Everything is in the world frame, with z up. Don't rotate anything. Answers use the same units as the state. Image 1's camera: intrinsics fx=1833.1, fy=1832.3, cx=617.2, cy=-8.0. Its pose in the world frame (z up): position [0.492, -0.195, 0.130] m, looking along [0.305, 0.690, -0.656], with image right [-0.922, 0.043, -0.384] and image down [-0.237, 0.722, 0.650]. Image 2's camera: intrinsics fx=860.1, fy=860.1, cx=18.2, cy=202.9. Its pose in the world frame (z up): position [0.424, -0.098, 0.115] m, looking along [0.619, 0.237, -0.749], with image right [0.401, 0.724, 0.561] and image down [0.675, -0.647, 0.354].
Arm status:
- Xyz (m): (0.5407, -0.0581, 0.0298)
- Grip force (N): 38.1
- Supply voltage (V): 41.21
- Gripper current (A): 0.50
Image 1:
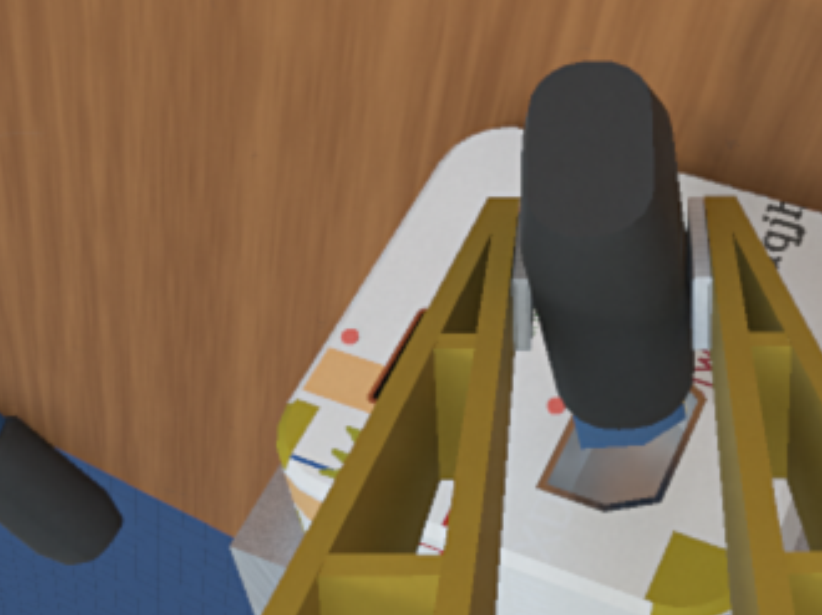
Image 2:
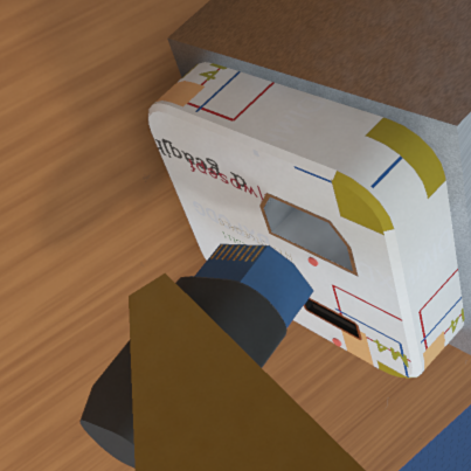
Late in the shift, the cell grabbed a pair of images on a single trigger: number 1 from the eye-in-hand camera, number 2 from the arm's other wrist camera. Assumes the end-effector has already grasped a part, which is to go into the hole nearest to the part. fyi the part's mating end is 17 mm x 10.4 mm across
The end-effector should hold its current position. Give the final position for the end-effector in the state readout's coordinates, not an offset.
(0.5407, -0.0581, 0.0298)

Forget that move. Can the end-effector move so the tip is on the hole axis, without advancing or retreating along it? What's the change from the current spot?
(0.0004, 0.0000, 0.0011)
